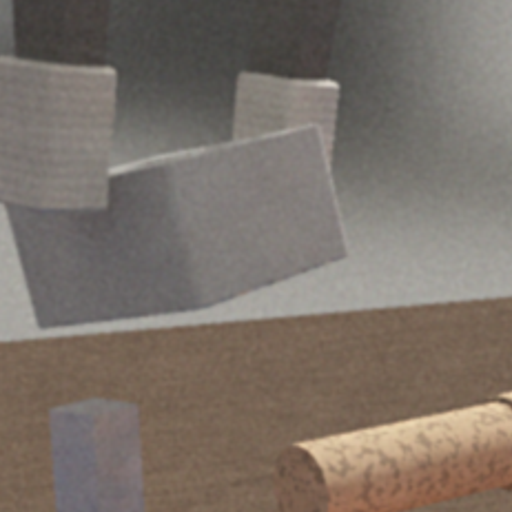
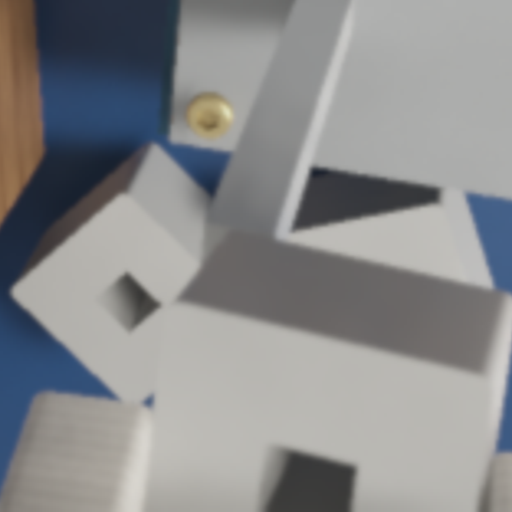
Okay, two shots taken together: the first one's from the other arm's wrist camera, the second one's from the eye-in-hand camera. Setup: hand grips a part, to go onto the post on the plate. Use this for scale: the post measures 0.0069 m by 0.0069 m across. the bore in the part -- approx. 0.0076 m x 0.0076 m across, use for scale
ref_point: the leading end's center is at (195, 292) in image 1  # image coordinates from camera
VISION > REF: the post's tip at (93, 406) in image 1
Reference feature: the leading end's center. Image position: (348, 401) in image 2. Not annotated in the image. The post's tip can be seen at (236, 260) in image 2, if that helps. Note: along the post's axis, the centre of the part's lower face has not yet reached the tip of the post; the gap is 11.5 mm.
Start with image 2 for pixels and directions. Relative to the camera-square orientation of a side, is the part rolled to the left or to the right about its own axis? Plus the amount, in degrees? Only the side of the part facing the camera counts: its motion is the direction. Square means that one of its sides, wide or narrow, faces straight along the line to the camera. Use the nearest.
left, 15.0°
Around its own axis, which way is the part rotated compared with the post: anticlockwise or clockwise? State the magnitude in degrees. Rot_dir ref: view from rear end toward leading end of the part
0.0°
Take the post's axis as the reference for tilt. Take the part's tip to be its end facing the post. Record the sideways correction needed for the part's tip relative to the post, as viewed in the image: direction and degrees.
Left, 7.3°
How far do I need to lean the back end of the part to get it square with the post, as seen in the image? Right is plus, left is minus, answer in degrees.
7.3°
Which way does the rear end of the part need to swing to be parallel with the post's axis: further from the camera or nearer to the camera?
further
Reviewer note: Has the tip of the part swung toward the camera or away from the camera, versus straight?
The tip has swung 8.9° away from the camera.
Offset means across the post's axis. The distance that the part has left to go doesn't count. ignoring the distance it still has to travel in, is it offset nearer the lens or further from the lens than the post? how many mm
further from the lens, 2.2 mm
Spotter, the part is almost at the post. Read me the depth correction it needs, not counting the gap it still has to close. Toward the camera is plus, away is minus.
+2.2 mm
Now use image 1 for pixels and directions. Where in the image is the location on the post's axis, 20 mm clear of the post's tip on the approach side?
(82, 228)
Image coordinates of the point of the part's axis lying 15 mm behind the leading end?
(163, 163)
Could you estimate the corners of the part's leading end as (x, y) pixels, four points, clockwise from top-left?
(33, 330), (190, 277), (353, 254), (201, 310)
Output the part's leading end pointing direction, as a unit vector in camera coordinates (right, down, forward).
[0.21, 0.95, 0.22]
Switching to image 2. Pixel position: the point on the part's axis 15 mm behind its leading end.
(306, 495)
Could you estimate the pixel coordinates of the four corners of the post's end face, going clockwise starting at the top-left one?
(204, 222), (275, 235), (268, 298), (198, 285)
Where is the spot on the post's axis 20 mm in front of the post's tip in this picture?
(186, 399)
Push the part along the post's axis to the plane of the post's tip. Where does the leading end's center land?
(365, 321)
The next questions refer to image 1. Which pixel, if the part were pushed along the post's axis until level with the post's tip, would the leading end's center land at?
(200, 390)
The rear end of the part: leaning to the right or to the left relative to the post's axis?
left
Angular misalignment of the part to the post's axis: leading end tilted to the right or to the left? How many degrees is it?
right, 11.2°
